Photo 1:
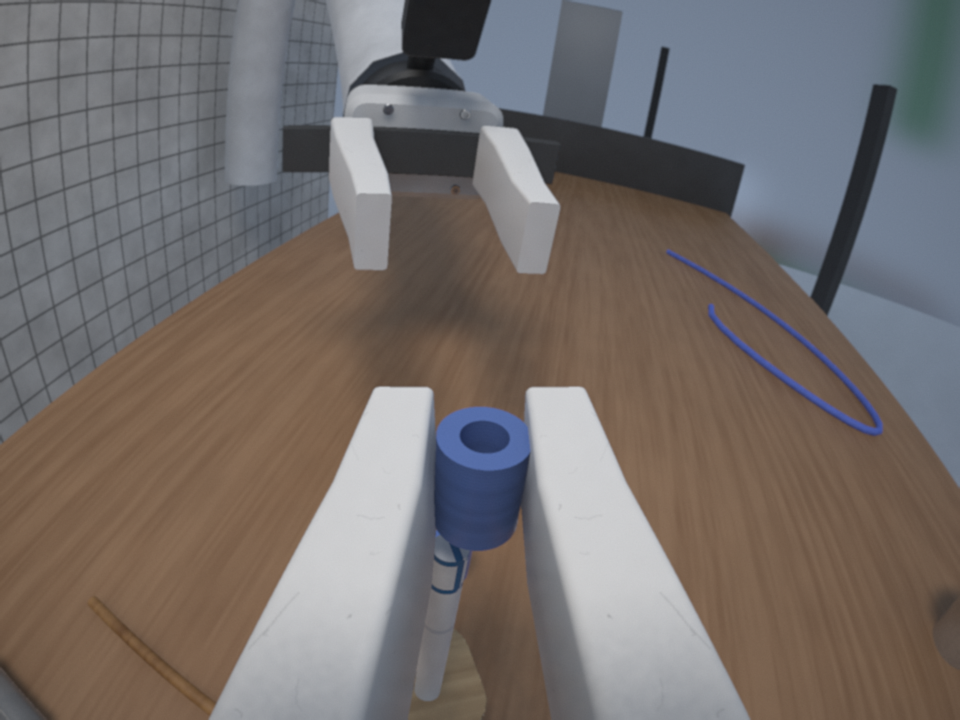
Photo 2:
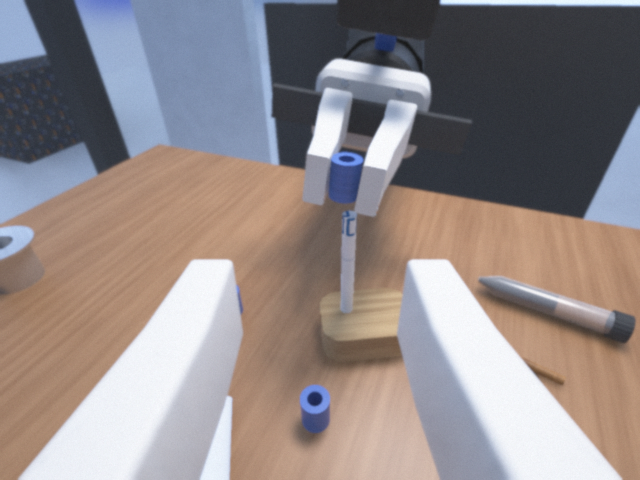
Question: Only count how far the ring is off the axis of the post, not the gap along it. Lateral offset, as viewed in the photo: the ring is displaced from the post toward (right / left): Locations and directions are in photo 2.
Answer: Left
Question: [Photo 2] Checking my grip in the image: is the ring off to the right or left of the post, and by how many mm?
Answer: Left, 3 mm
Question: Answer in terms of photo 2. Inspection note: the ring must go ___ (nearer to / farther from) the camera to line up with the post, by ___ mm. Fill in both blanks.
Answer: Nearer to, 1 mm
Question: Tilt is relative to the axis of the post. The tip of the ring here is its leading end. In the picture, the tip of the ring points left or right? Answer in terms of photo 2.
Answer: left
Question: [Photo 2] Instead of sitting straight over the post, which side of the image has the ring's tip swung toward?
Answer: Left
